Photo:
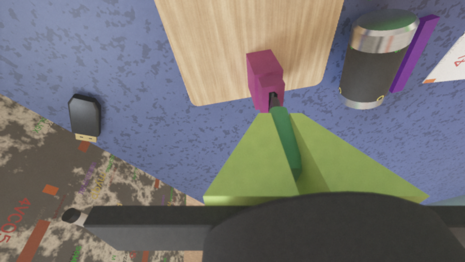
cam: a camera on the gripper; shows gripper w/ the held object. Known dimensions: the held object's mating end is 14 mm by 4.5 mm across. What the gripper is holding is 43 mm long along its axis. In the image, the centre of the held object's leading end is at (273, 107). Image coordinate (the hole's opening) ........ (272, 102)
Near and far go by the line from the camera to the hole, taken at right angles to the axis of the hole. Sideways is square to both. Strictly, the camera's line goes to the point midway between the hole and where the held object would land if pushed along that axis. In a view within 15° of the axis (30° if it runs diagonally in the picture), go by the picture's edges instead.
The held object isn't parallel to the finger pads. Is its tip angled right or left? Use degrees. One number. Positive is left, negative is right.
0

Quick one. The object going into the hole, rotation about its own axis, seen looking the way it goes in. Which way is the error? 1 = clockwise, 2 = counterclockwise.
1

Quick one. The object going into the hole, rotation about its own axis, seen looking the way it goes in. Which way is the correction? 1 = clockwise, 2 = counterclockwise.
2

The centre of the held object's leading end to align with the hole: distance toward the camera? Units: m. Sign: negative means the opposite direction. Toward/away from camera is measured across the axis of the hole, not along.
-0.0007
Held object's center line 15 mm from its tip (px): (277, 126)
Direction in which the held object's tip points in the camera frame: [0.00, -0.74, 0.67]
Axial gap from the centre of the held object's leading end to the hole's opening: 0.0047 m
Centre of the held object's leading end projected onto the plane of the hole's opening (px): (271, 101)
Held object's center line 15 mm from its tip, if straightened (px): (281, 126)
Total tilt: 7°
